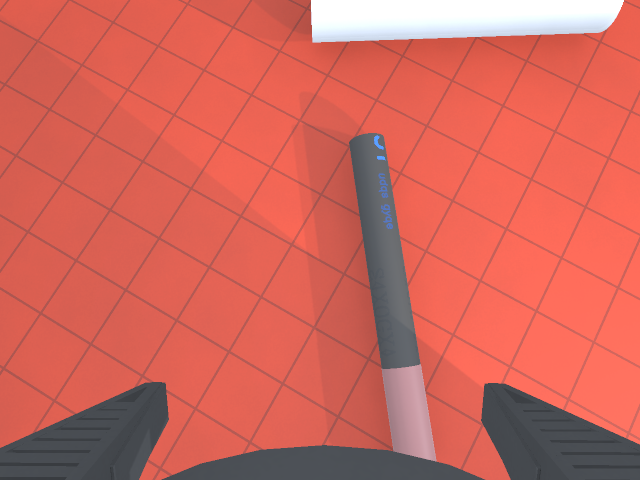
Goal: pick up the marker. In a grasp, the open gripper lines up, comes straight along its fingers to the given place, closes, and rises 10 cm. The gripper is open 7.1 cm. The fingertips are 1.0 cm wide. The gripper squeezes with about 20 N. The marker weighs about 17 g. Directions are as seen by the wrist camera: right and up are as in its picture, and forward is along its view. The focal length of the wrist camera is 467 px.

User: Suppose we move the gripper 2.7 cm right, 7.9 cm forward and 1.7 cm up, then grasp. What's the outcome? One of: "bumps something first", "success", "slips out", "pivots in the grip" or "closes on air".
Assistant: closes on air

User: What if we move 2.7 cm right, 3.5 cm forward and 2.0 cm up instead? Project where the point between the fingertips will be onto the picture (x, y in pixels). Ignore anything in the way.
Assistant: (412, 293)

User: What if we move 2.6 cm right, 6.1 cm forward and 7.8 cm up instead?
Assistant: (395, 124)

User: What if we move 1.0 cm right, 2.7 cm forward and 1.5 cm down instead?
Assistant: (360, 420)
